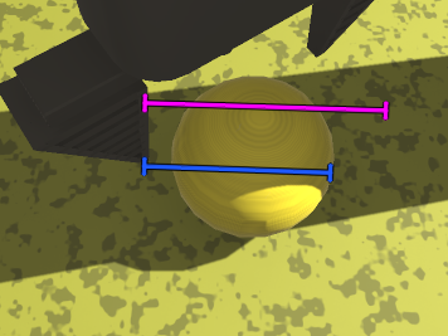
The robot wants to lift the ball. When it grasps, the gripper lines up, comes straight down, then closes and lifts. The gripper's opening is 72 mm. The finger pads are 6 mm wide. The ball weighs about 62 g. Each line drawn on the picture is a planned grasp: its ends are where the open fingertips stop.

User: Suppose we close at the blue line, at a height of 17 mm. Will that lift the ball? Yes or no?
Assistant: Yes
